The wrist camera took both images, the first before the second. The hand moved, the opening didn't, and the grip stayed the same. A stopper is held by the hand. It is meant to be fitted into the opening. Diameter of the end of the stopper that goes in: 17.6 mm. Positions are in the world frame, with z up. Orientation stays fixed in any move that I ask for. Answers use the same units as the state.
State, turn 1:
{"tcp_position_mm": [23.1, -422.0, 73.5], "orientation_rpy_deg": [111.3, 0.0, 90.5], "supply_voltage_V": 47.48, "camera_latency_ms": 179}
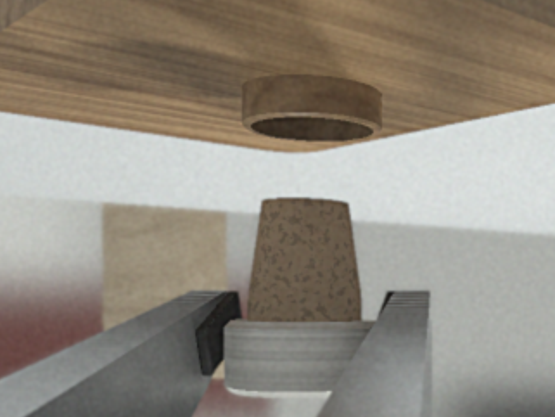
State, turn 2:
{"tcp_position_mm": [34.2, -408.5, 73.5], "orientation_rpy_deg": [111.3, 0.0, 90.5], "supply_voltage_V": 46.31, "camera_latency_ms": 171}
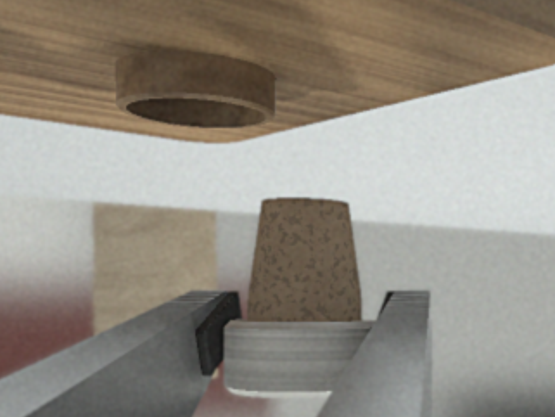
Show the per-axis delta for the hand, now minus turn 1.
[11.1, 13.5, 0.0]
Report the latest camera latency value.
171 ms
